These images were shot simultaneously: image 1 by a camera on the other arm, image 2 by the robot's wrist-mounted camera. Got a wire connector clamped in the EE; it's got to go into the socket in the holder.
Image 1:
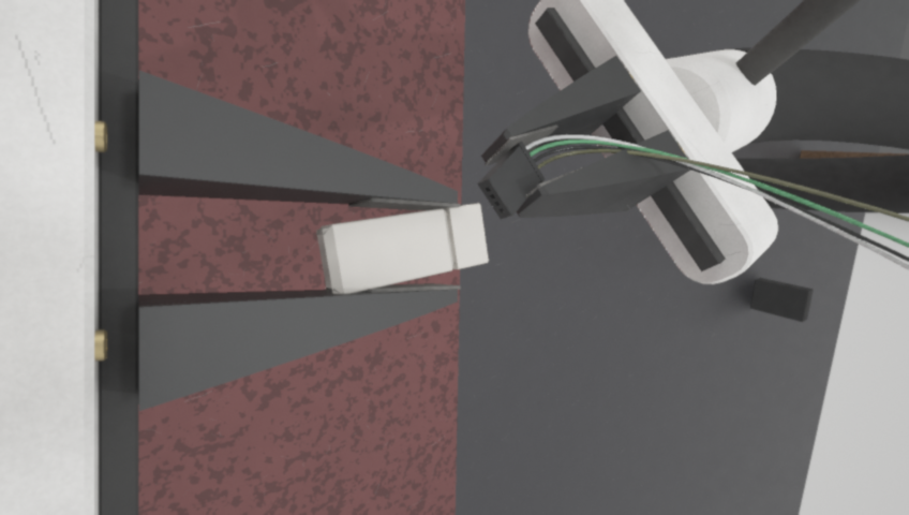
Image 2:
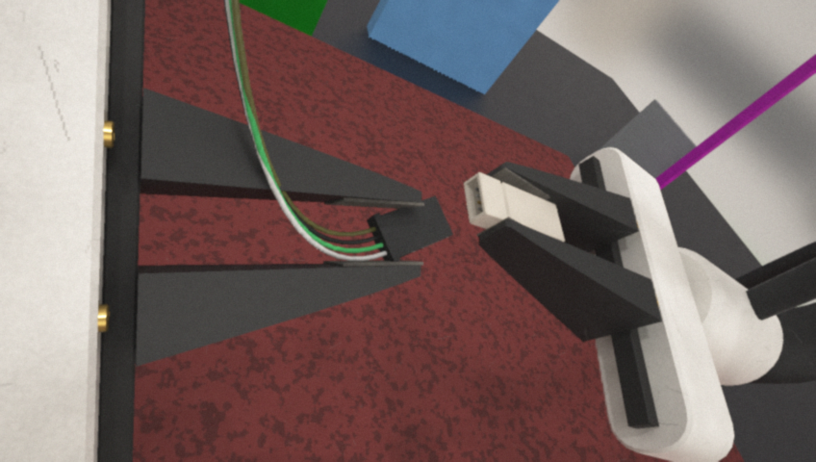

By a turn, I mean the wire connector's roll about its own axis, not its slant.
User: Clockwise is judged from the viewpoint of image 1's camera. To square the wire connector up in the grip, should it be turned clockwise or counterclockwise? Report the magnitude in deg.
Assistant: counterclockwise, 16 degrees

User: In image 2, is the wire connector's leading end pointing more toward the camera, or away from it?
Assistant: away

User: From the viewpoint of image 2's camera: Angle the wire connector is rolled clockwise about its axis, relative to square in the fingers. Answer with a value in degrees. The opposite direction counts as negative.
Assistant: -16

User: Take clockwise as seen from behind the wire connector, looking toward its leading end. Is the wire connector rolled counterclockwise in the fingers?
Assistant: yes
